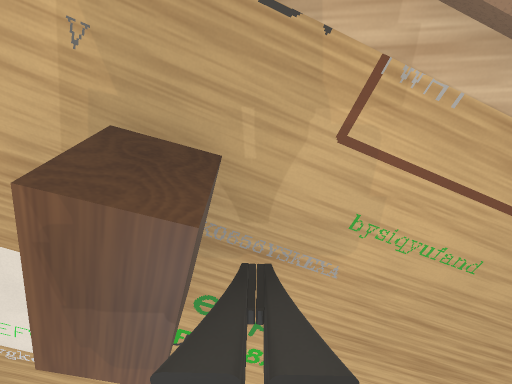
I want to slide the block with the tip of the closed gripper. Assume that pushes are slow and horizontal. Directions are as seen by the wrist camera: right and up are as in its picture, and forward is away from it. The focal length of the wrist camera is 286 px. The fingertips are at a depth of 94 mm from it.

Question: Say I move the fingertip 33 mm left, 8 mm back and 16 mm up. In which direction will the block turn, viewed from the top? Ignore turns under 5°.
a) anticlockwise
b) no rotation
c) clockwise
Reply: a

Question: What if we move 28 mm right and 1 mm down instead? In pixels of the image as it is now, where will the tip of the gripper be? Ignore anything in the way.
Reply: [341, 273]

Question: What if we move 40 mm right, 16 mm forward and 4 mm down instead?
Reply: [360, 268]

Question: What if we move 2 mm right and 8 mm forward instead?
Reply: [262, 264]

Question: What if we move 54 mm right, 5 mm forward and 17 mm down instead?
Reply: [412, 316]
